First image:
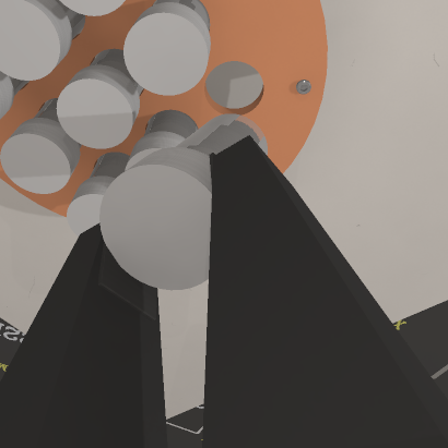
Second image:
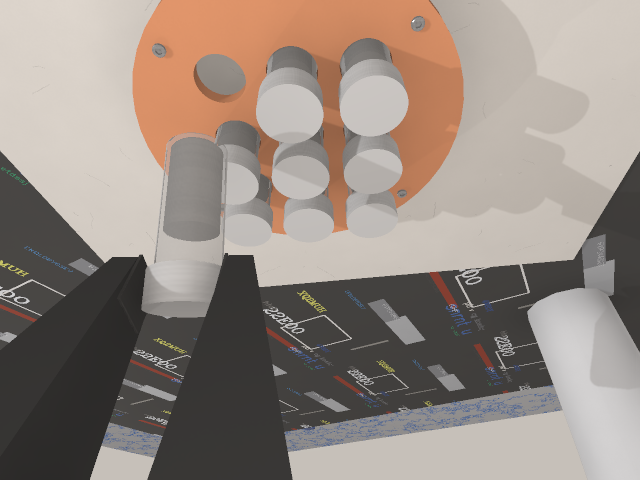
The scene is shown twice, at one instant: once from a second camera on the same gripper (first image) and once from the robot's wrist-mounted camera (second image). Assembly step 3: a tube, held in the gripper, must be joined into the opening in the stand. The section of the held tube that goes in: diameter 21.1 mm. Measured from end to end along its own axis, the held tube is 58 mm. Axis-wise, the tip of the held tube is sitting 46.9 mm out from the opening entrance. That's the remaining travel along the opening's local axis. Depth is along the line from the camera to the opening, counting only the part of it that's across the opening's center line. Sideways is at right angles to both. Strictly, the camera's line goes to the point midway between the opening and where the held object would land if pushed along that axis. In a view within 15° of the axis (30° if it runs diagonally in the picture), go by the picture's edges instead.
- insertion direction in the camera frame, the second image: [-0.02, -0.77, 0.64]
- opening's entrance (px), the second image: (220, 79)
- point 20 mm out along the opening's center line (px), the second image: (212, 104)
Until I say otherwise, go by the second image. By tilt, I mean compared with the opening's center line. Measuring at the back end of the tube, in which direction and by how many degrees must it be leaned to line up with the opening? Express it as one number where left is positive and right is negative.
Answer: +9°
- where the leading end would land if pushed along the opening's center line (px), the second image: (217, 81)
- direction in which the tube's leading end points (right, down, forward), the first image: [0.31, -0.31, 0.90]
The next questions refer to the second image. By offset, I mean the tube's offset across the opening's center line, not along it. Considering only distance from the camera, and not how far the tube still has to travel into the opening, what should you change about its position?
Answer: Move it closer to the camera
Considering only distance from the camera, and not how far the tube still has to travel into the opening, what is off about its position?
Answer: It is too far from the camera
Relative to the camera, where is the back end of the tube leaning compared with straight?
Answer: Away from the camera
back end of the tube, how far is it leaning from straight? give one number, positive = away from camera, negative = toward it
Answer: +16°
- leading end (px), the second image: (197, 148)
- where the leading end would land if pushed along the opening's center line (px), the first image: (235, 85)
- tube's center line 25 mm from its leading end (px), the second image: (193, 211)
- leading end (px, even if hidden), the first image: (232, 148)
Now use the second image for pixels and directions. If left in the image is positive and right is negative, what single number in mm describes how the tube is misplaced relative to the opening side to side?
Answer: +0.9 mm
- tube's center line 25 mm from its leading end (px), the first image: (209, 174)
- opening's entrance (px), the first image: (233, 89)
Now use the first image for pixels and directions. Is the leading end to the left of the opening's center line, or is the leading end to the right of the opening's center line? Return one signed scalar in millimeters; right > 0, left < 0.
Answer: 0.6
